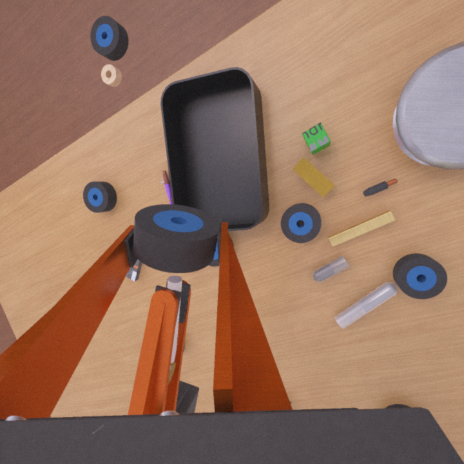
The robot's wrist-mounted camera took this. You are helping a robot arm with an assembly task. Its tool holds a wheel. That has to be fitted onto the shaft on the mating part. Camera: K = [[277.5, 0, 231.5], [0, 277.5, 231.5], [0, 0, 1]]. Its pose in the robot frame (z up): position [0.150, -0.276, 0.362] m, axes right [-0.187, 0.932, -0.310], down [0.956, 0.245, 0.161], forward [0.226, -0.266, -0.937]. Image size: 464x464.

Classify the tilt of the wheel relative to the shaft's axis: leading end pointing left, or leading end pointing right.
Left

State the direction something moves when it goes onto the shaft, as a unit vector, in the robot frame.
[0.99, 0.00, -0.16]

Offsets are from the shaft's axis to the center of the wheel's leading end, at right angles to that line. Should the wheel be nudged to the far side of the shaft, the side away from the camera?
Yes

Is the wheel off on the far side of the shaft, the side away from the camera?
No

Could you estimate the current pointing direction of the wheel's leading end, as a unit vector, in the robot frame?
[0.98, -0.08, -0.20]

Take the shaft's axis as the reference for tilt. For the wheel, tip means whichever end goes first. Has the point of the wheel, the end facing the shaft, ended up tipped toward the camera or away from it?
Away from it

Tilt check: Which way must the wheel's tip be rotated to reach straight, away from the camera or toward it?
The tip must be rotated 4° toward the camera.

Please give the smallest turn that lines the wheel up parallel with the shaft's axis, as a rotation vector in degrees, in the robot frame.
[1, -2, 5]
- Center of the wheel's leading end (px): (174, 250)
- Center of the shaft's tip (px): (175, 279)
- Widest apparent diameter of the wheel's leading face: 81 px
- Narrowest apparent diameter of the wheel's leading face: 41 px
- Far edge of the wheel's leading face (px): (176, 232)
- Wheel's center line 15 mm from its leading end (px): (177, 228)
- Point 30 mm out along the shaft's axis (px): (178, 236)
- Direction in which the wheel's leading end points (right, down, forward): [-0.20, 0.88, 0.43]
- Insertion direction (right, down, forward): [-0.14, 0.92, 0.37]
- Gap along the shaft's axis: 22 mm
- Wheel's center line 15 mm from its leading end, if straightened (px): (176, 227)
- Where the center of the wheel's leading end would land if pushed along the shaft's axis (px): (172, 282)
